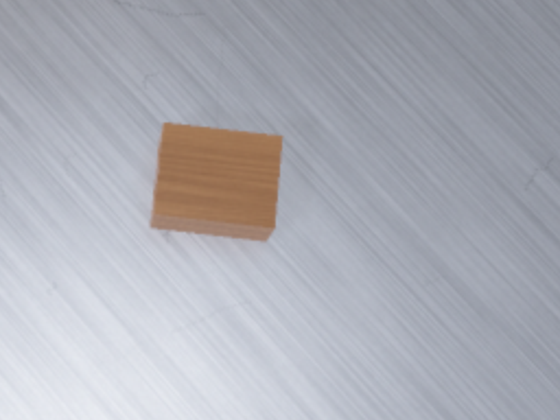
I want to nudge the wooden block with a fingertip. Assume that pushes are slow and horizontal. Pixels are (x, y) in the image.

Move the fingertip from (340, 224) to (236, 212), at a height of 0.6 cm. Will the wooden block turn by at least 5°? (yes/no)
yes
